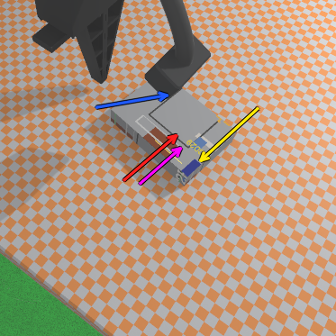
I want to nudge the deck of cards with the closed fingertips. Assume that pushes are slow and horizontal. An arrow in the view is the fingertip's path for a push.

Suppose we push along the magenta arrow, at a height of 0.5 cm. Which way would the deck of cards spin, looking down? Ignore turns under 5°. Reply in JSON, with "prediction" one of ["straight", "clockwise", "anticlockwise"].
{"prediction": "anticlockwise"}
